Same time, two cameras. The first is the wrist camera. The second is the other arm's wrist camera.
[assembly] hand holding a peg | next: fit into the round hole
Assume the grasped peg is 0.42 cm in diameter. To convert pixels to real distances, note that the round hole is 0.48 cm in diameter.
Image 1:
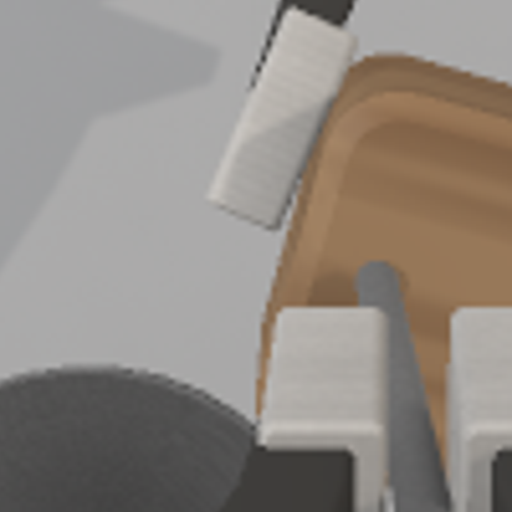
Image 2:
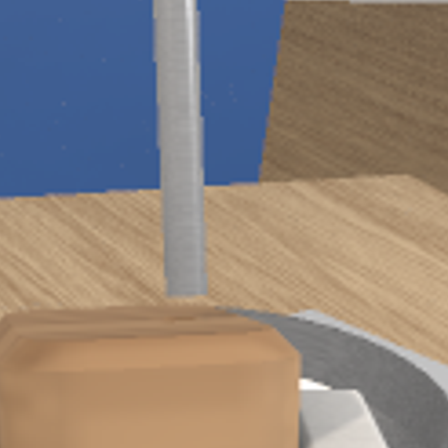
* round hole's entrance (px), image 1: (384, 284)
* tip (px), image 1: (376, 281)
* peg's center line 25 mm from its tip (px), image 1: (393, 361)
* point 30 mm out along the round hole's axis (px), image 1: (397, 383)
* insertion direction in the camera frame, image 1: [-0.02, -0.37, 0.93]
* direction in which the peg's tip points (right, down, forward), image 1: [-0.05, -0.37, 0.93]
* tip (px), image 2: (186, 294)
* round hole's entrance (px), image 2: (174, 319)
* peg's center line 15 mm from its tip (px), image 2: (180, 139)
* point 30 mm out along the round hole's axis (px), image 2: (167, 3)
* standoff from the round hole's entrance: 2 mm
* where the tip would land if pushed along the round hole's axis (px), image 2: (186, 319)
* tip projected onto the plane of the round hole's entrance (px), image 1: (375, 274)
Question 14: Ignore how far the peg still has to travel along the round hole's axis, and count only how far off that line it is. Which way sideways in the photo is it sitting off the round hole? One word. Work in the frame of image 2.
right
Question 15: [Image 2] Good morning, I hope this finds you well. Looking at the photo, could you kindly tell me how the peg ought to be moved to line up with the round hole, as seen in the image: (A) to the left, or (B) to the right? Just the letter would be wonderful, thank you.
A
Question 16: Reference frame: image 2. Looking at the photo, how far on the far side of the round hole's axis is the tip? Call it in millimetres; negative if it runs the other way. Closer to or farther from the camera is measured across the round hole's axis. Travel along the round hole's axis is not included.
-1
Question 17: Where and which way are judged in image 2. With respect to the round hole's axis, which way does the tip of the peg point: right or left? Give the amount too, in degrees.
1 deg right
